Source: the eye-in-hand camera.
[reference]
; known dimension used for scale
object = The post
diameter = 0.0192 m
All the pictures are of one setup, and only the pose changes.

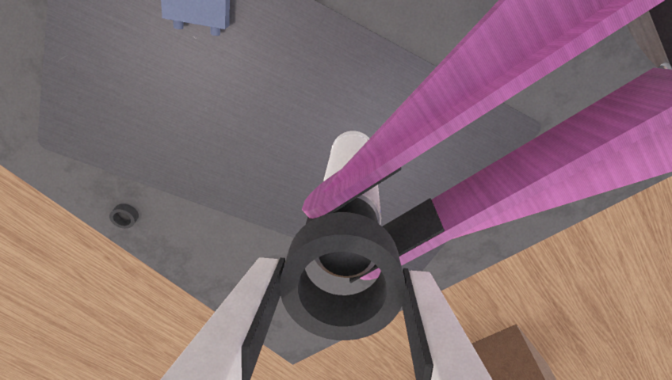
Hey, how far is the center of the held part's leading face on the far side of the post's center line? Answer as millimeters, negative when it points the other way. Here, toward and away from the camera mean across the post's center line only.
0.6
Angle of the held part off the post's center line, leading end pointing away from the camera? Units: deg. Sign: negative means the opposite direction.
2.5
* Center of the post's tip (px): (345, 253)
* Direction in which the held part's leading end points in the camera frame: [0.03, -0.35, 0.94]

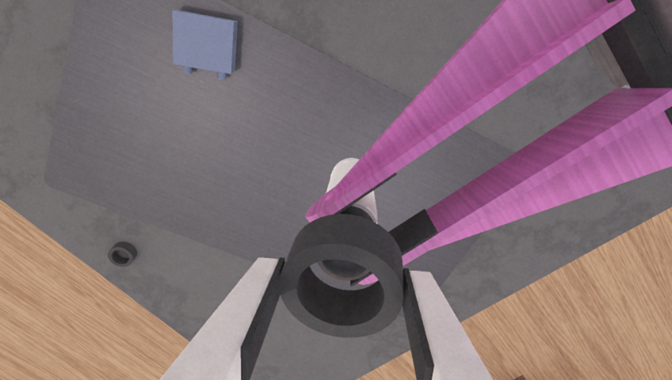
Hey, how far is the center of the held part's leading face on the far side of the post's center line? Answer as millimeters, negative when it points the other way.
-3.1
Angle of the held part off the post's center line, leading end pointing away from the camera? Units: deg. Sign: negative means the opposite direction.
-13.3
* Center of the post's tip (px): (346, 254)
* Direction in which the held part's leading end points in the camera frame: [0.14, -0.47, 0.87]

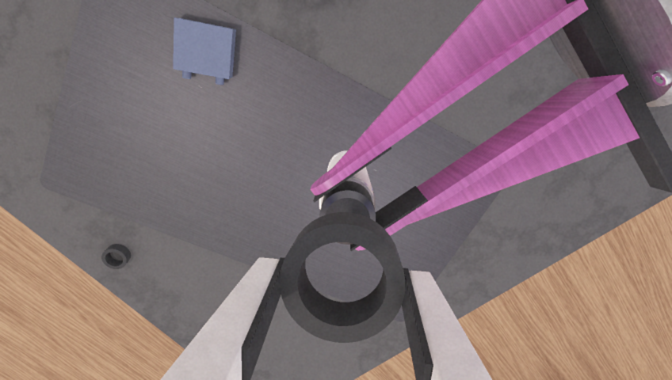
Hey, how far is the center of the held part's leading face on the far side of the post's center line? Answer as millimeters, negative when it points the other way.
4.6
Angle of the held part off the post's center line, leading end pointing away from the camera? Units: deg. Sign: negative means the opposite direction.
4.0
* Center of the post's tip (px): (347, 219)
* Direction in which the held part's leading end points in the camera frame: [0.06, -0.16, 0.98]

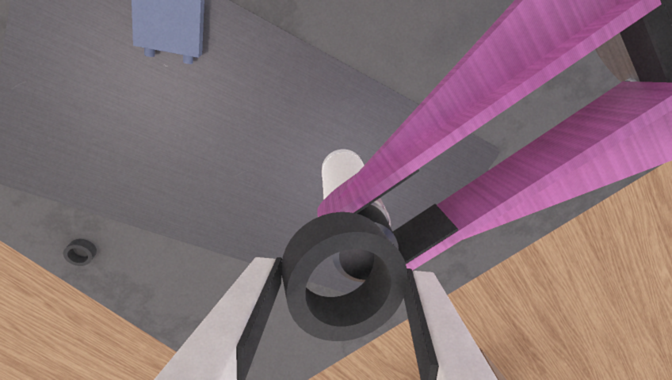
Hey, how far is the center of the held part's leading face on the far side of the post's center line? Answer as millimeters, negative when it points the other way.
-1.8
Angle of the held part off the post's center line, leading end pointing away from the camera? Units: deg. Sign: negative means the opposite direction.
-2.9
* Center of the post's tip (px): (366, 256)
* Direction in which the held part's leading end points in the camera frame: [-0.23, -0.31, 0.92]

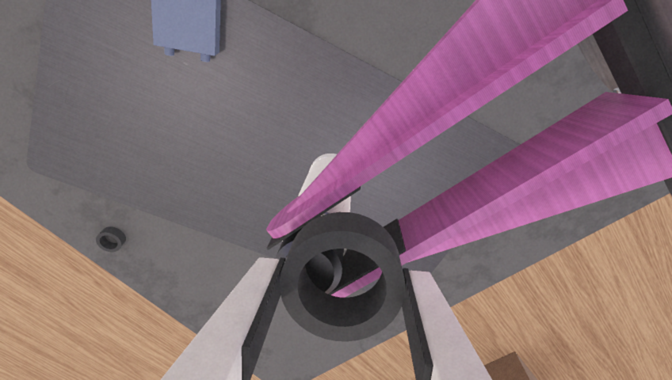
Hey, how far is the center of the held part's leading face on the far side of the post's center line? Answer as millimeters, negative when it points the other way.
-5.4
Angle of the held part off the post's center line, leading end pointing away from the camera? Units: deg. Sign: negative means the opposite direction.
1.9
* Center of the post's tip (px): (306, 273)
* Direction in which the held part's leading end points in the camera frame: [0.06, -0.29, 0.95]
